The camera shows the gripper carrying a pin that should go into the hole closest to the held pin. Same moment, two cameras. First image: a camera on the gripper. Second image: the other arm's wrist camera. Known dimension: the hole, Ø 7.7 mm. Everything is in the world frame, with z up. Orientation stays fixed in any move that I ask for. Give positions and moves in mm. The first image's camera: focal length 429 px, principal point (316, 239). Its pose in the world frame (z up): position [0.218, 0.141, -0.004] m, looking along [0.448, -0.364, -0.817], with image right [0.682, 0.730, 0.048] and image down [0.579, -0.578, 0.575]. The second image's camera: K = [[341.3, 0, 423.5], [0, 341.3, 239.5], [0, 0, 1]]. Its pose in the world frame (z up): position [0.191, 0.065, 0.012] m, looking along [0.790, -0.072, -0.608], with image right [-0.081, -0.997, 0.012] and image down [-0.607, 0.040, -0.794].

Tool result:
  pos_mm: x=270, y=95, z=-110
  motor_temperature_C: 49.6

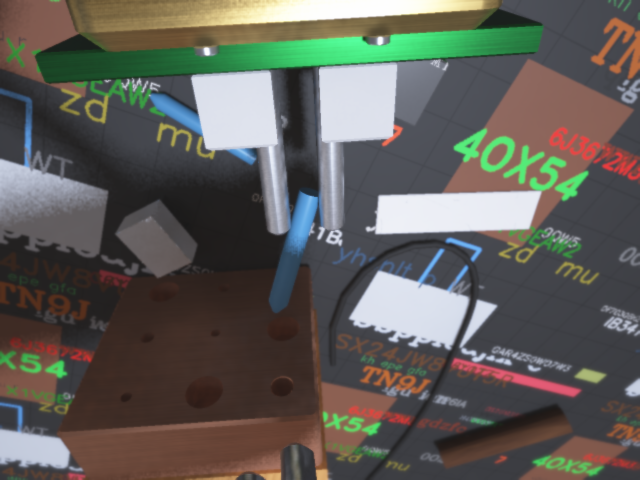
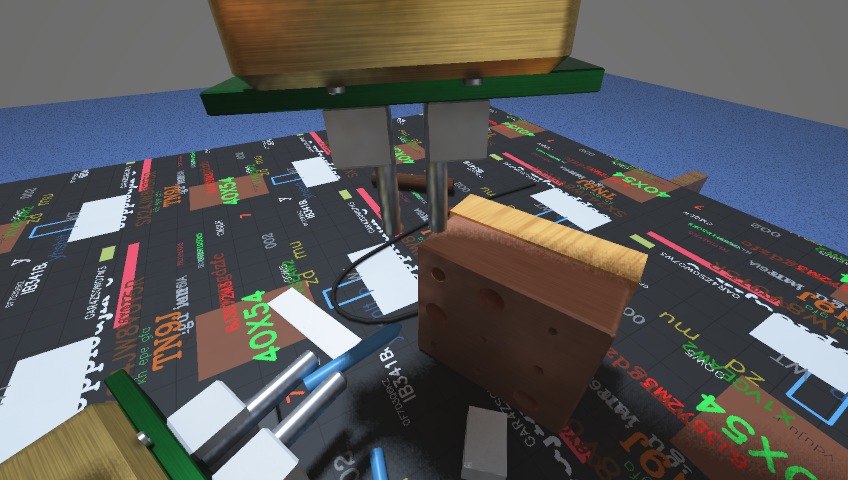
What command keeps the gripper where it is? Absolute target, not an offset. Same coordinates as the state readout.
x=270, y=95, z=-110
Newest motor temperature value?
49.6 C
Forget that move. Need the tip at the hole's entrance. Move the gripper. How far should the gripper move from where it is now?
x=21, y=-18, z=9
